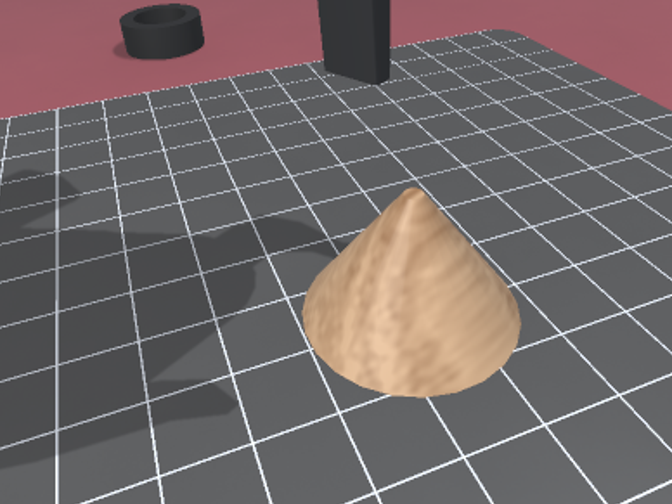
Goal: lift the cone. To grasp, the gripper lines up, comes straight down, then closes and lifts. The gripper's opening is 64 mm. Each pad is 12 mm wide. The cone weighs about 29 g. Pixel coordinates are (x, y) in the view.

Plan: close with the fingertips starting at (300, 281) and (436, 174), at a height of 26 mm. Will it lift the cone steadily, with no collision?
No
